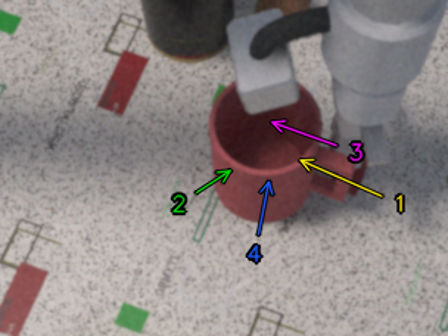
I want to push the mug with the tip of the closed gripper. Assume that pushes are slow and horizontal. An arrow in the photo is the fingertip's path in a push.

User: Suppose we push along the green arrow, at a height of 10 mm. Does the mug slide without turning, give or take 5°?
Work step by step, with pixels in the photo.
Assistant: The push goes from [196, 192] to [229, 170].
In the photo, it goes mostly right.
The center of mass is at [271, 159]. Projected to the push's height, it's at [270, 174].
The push's line passes above the center of mass.
Pushing right, above the center of mass, turns it clockwise.
Answer: No
